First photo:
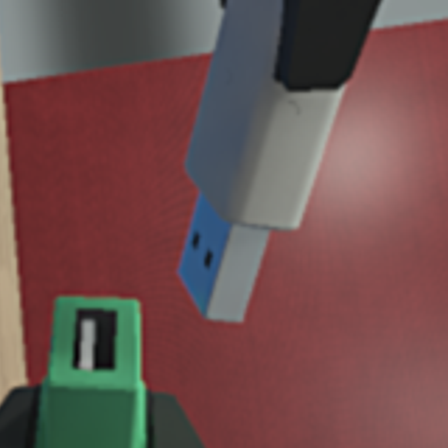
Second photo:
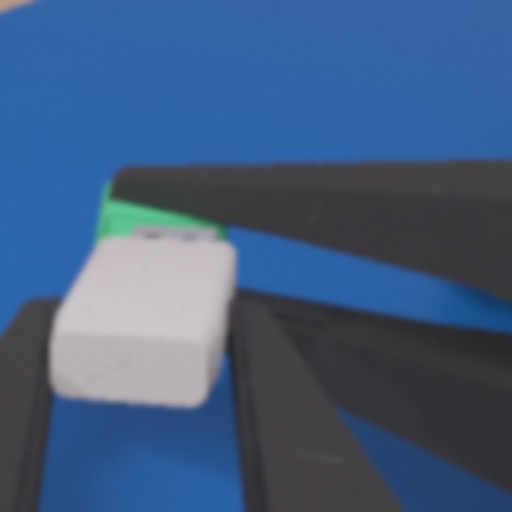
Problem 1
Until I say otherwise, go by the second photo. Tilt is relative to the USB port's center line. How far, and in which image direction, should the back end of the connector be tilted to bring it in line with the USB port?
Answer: 7° to the right

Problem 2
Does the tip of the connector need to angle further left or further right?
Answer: Further left

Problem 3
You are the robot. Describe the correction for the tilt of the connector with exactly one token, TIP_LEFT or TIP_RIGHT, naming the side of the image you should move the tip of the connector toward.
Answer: TIP_LEFT

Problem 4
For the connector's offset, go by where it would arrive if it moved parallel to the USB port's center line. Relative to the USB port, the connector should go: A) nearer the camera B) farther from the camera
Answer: B

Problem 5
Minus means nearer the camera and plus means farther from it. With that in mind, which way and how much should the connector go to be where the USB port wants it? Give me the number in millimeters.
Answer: +12 mm

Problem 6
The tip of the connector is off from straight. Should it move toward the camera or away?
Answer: toward

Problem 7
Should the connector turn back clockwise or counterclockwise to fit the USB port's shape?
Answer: clockwise

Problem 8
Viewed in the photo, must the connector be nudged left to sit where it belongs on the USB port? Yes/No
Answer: Yes

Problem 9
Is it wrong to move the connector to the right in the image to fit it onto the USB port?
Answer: Yes

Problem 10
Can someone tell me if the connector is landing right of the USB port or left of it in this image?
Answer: It's landing right of it.
